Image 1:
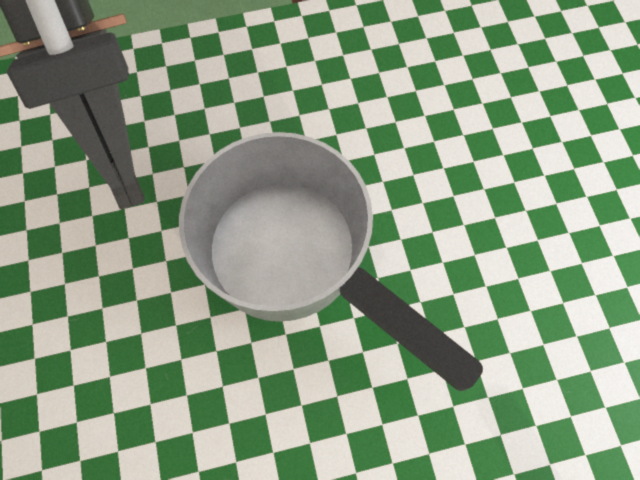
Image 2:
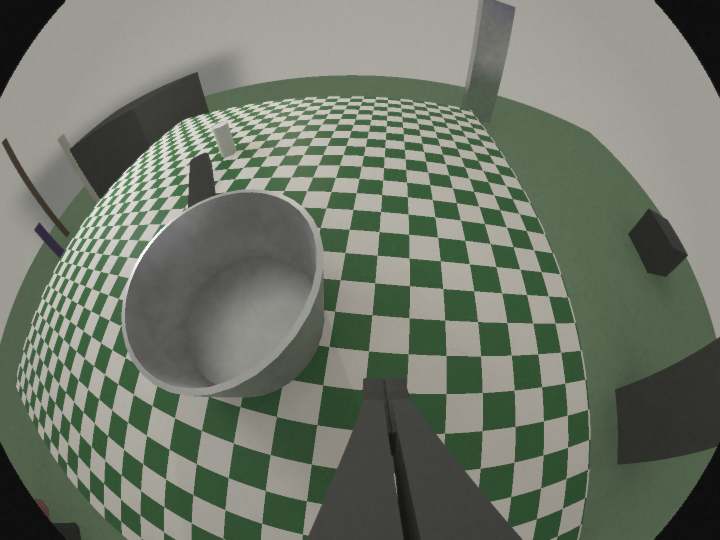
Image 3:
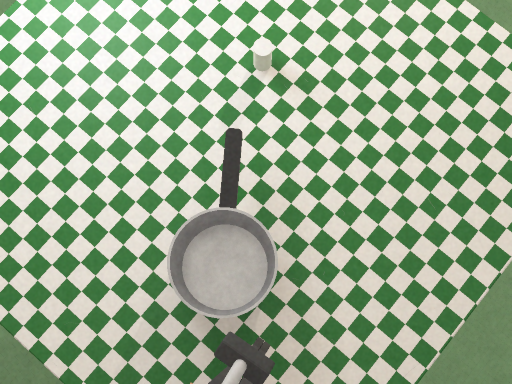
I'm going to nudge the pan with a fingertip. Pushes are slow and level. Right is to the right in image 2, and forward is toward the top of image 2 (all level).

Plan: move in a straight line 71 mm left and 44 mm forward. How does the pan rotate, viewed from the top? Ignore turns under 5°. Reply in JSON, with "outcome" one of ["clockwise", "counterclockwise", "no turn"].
{"outcome": "no turn"}

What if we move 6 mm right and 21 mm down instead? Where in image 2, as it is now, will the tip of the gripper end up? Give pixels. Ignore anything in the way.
(391, 392)

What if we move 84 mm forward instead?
(377, 245)
